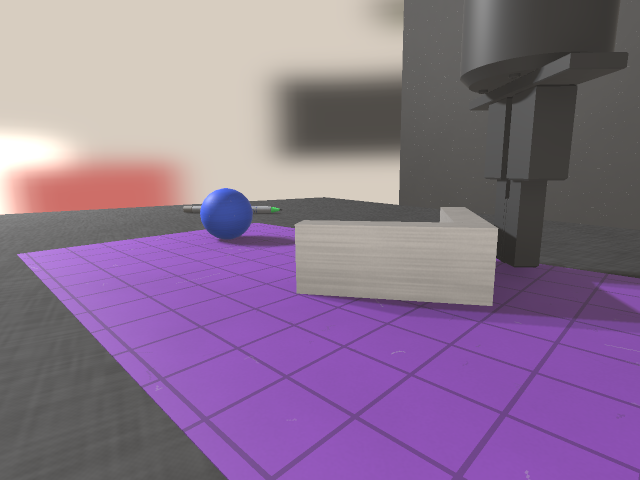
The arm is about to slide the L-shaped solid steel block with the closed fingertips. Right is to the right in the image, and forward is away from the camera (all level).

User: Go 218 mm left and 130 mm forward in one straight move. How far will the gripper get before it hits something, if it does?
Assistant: About 16 mm
